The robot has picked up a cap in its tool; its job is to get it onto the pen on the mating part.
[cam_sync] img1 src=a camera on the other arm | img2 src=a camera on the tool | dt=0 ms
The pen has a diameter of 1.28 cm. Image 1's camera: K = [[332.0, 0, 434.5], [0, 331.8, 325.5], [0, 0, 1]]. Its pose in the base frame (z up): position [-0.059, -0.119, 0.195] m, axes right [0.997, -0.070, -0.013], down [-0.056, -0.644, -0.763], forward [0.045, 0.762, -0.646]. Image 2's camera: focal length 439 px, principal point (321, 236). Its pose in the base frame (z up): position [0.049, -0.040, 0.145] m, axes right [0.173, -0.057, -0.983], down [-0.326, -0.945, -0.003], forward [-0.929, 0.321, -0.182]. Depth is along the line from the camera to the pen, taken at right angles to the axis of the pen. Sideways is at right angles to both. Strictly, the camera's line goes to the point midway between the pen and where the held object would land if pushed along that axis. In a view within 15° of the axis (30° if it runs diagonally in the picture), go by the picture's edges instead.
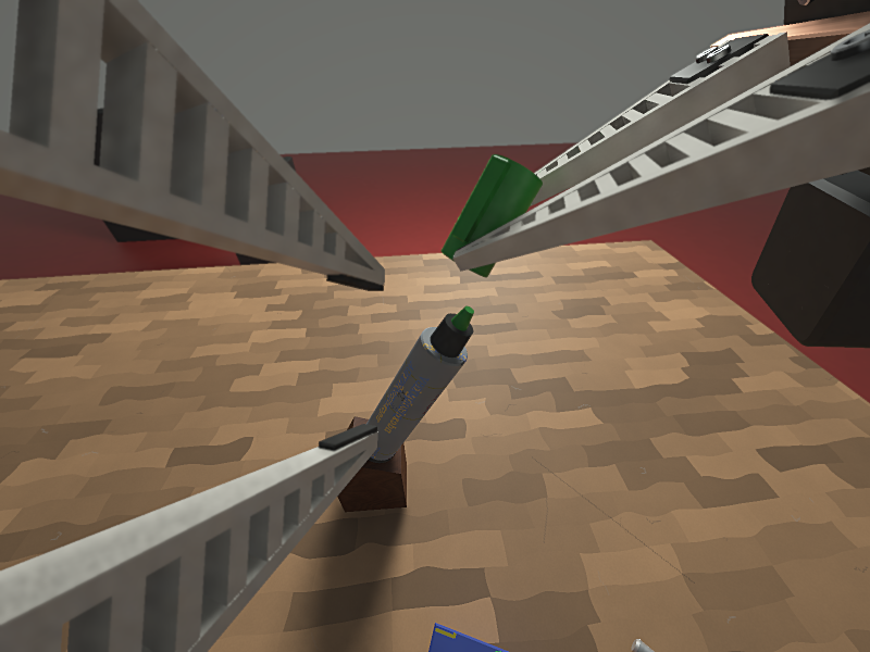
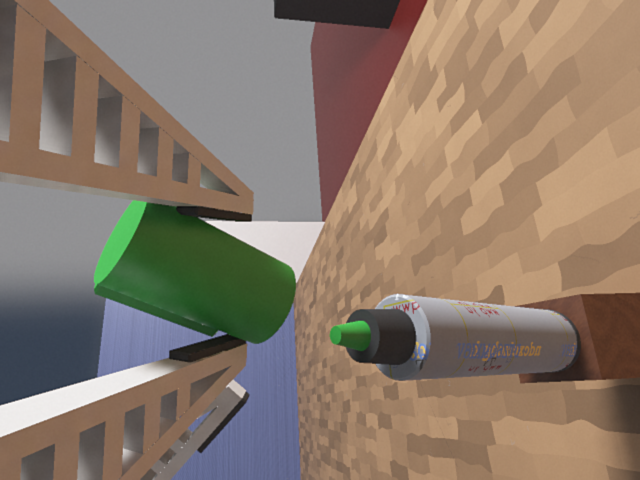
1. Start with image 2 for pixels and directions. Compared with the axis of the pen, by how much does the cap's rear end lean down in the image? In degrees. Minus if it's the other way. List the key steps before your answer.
Leading end at (269, 302)
30 mm back along its center line: (134, 241)
If it were straight, that would be at (117, 291)
The difference has a component of 51.3 px up in the image
At about 5.8 px/mm, that's 51.3 / 5.8 = 8.8 mm
Its rear end leans asin(8.8 / 30) = 17° that way, so its leading end points down in the image
So: -17
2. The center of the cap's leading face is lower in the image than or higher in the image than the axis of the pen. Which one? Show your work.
Leading end at (269, 302), pen at (335, 335)
Gap along the axis ≈ 11.2 mm
Pushed straight on, it lands at (312, 306)
Its miss has a component of 27.8 px up in the image
Scale that way ≈ 4.69 px/mm
Offset = 27.8 / 4.69 = 5.9 mm
So: higher
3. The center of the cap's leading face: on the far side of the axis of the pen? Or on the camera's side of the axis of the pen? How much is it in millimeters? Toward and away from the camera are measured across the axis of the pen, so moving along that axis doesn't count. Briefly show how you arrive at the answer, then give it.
Image 2: leading end at (269, 302), pen at (335, 335)
Image 1: leading end at (463, 264), pen at (469, 309)
Let g be the gap along the axis, d the offset away from image 2's camera, and s the offset downward in image 2
s ≈ -5.9 mm
In image 2 it looks 14.0 mm out along the axis: 0.78 g + 0.63 d + 0.03 s = 14.0
In image 1 it looks -10.0 mm across the axis (right is positive): -0.95 d + 0.3 s = -10.0
Solving: g = 11.2 mm, d = 8.7 mm
So: far side, 8.7 mm
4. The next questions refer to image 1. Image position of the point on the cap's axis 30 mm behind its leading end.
(512, 178)
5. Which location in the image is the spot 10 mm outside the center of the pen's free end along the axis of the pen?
(484, 287)
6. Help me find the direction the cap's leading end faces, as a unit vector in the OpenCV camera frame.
[-0.47, 0.83, 0.29]
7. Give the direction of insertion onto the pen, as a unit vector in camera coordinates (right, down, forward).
[-0.44, 0.70, 0.55]
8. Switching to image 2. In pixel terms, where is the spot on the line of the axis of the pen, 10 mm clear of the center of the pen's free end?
(295, 334)
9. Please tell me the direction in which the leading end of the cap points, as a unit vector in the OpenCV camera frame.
[0.73, 0.44, 0.53]
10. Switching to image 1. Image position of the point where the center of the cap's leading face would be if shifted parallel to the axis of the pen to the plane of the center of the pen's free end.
(448, 290)
